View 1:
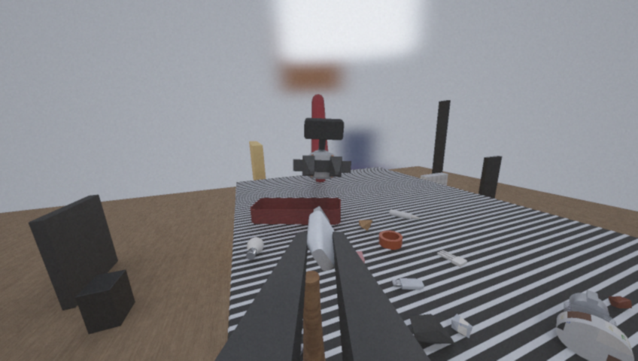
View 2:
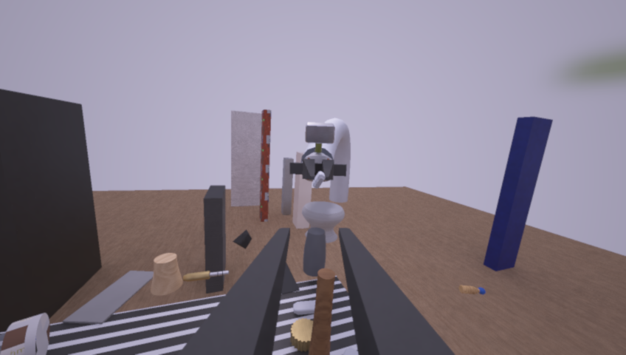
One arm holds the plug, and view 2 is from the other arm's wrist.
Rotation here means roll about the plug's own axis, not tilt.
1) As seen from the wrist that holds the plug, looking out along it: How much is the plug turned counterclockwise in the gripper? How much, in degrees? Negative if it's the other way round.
31.7
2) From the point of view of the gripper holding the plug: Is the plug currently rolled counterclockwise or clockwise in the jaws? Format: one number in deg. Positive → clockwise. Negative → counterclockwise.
-31.7
